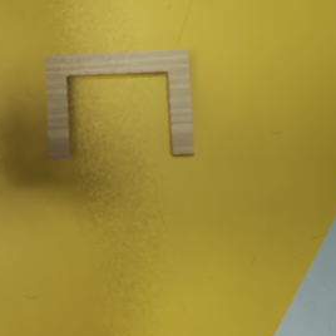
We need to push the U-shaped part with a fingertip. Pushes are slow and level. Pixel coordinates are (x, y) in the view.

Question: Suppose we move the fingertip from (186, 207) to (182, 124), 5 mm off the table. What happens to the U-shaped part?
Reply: It slides, and turns counterclockwise by about 15° (seen from above).
